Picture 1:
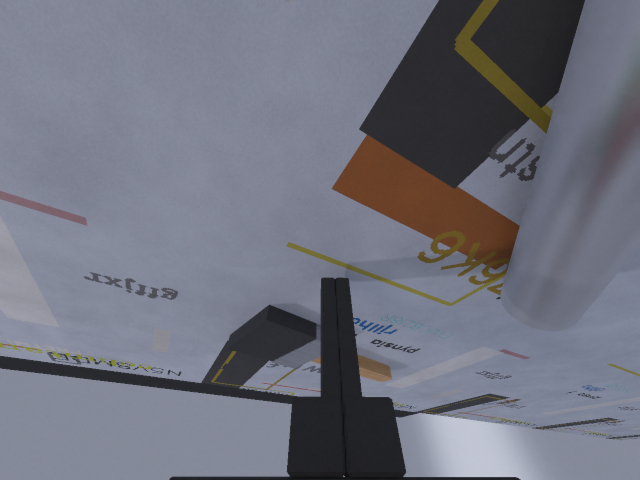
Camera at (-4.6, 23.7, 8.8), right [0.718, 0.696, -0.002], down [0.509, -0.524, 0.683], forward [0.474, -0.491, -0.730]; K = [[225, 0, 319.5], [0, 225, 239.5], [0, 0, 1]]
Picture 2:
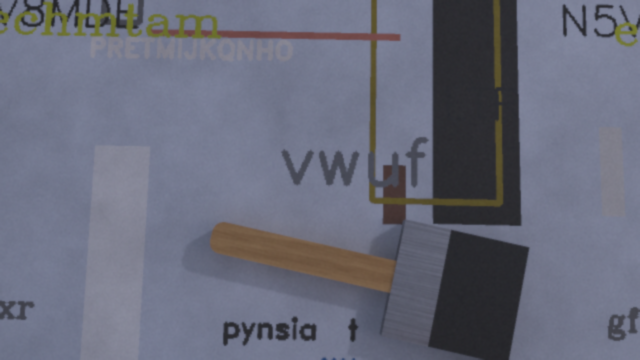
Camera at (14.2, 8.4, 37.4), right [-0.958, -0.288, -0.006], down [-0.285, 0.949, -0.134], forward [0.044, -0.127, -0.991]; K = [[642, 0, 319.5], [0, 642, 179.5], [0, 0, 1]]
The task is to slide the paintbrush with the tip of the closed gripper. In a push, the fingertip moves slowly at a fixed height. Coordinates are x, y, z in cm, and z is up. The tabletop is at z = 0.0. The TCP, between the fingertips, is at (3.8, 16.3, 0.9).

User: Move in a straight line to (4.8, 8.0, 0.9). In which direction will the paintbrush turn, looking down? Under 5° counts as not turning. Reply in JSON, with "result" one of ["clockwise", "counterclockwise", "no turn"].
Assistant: {"result": "counterclockwise"}
